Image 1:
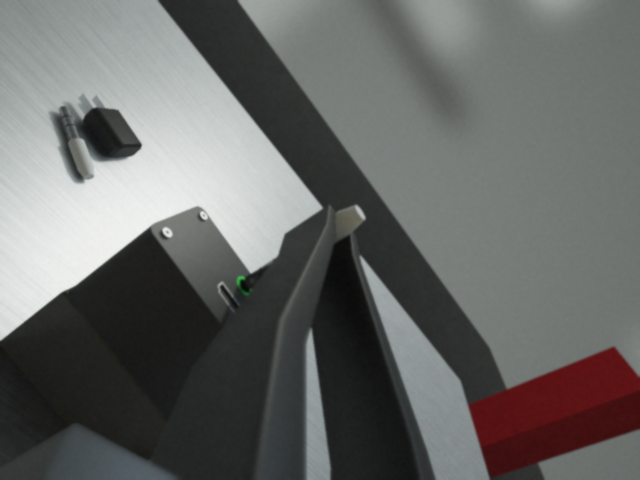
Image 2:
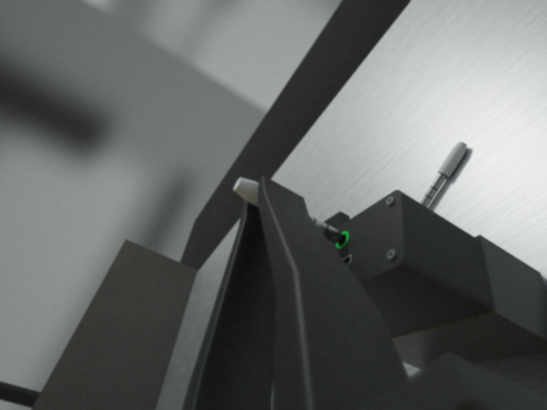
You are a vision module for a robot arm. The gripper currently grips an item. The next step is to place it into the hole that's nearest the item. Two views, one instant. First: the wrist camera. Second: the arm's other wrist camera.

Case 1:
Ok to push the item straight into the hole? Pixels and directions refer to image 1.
Yes. It's lined up and straight, so push it straight in.
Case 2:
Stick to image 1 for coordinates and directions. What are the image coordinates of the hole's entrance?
[244, 285]
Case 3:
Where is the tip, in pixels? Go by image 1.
[248, 283]
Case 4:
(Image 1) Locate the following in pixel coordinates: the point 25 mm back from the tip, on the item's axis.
[293, 255]
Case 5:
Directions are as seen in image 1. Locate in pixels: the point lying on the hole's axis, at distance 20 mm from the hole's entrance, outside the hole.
[280, 263]
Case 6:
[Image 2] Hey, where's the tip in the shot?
[339, 238]
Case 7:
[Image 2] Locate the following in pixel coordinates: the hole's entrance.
[342, 239]
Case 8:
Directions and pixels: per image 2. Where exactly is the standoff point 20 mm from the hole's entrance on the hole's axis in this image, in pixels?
[309, 222]
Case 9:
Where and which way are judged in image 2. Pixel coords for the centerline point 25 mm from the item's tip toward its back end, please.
[297, 216]
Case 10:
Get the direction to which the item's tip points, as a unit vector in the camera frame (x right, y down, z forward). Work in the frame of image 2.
[0.84, 0.45, 0.30]
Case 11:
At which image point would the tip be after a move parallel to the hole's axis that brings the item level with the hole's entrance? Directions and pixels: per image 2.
[342, 239]
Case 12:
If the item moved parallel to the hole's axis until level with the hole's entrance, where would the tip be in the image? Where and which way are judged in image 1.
[244, 286]
